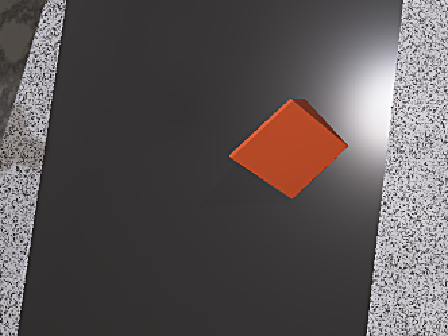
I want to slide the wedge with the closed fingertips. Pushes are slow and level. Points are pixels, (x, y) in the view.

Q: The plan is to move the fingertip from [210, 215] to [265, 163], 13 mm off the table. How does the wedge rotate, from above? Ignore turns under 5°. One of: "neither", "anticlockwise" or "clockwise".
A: neither
